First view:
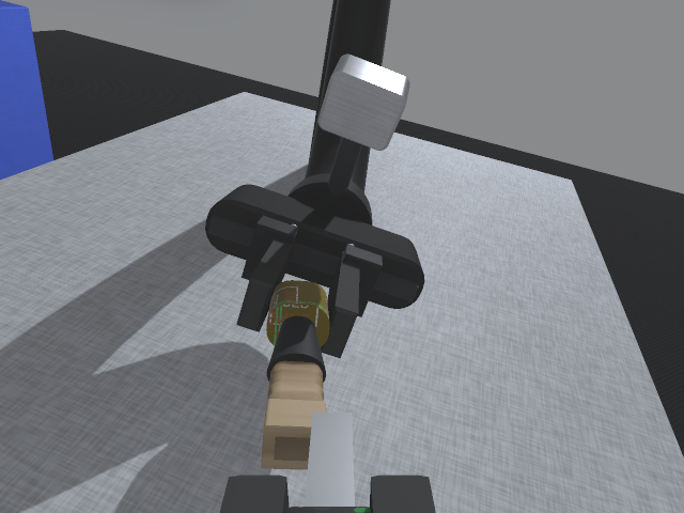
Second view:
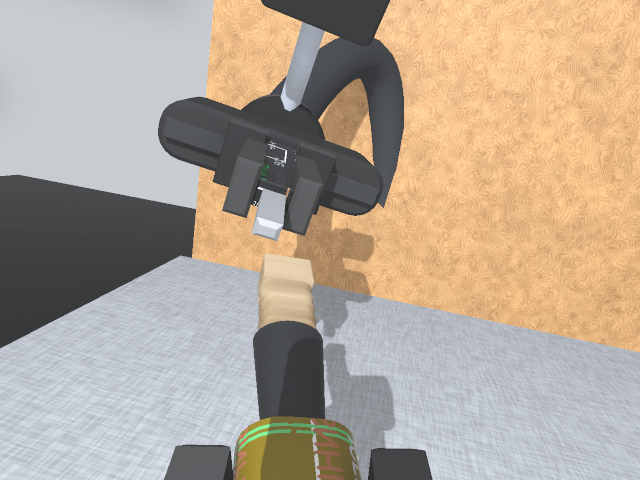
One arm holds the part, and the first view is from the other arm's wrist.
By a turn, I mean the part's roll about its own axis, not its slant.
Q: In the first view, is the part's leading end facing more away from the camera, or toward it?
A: toward

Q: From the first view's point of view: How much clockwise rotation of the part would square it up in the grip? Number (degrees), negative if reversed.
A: 13

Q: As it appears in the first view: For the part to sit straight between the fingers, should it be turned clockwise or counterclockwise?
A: clockwise
